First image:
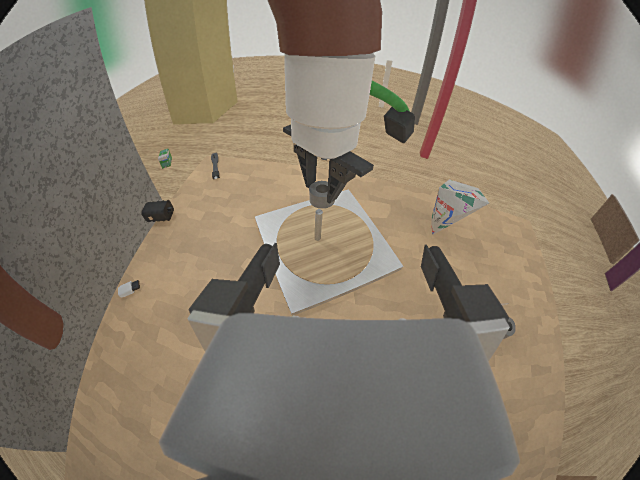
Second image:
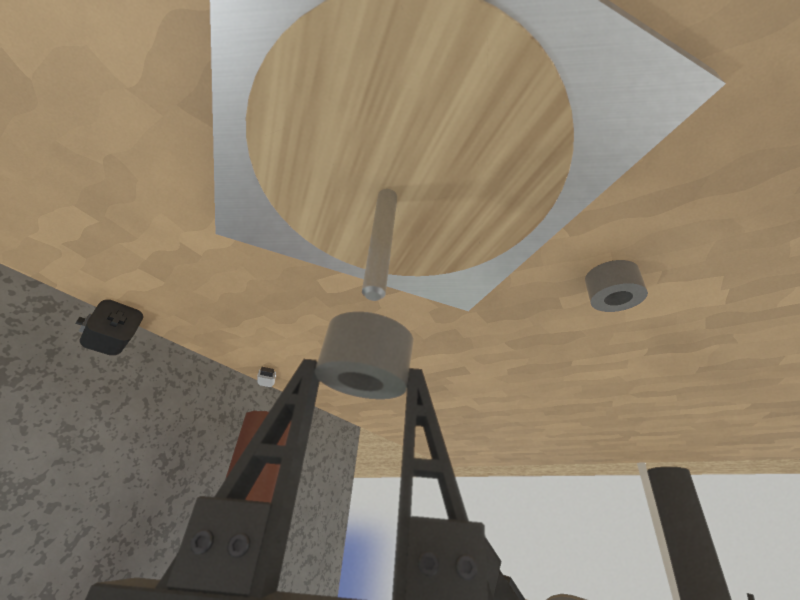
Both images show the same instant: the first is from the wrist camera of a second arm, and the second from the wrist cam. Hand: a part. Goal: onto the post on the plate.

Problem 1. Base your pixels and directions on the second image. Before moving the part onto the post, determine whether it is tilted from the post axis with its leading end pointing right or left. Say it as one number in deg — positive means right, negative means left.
4.1
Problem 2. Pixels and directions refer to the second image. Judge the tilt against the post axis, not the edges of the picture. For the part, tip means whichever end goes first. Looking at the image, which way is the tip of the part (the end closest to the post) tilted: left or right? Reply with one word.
right
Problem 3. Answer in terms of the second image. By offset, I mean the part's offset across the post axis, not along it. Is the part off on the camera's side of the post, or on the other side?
the camera's side
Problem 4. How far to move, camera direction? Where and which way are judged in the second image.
2.5 mm away from the camera.
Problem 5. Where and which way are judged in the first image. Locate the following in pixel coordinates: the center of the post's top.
(319, 210)
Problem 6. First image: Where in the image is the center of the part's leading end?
(322, 200)
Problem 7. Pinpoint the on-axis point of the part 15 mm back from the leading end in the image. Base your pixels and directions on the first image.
(322, 189)
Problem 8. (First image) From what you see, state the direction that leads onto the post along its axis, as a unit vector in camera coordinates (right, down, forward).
[-0.04, 0.58, 0.81]
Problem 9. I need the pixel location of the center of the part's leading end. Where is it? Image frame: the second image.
(371, 334)
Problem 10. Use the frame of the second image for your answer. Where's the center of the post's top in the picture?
(373, 296)
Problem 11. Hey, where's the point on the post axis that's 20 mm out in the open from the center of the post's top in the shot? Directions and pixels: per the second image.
(365, 348)
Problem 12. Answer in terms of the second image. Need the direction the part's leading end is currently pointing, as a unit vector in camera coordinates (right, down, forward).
[0.15, -0.81, 0.56]
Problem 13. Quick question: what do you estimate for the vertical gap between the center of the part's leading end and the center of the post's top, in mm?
16.2 mm
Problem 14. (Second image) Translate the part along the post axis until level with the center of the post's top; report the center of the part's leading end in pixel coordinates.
(376, 292)
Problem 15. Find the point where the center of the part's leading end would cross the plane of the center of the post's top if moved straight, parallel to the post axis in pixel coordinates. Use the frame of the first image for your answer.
(321, 210)
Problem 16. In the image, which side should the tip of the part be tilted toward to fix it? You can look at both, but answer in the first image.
Left
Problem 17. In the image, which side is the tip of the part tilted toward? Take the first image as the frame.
Right
